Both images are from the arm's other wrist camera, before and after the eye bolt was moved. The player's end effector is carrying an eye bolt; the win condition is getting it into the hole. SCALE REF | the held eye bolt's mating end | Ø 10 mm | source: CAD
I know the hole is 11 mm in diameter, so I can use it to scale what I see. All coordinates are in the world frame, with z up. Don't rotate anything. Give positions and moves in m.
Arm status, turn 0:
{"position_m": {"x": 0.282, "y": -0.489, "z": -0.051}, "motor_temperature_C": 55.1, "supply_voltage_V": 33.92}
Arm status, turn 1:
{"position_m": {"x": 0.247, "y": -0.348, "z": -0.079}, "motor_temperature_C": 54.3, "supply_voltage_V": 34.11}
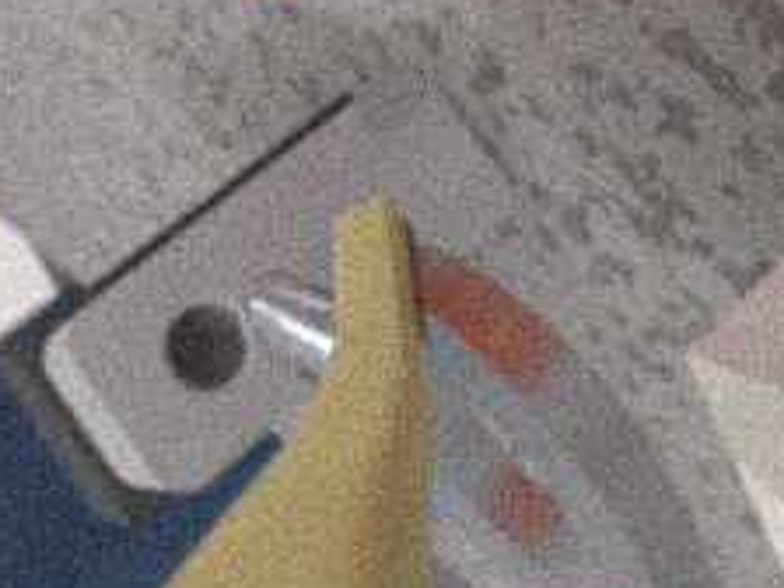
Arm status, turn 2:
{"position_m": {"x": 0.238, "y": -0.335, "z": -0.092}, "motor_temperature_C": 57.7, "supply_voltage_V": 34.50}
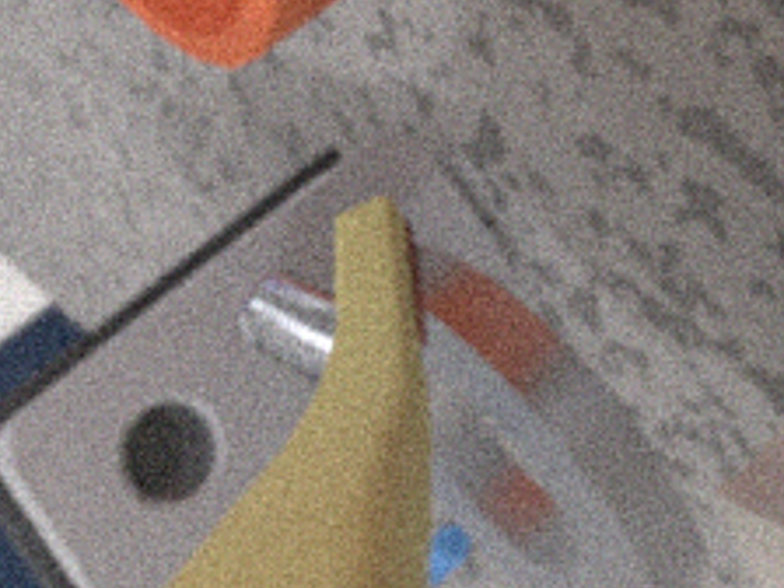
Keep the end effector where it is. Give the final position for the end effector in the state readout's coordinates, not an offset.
{"x": 0.238, "y": -0.335, "z": -0.092}
